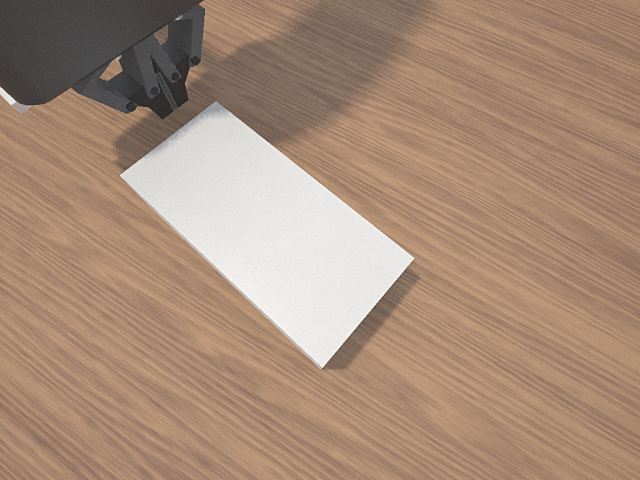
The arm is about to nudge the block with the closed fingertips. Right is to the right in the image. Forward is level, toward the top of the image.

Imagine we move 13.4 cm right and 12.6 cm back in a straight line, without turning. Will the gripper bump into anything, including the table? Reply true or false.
true
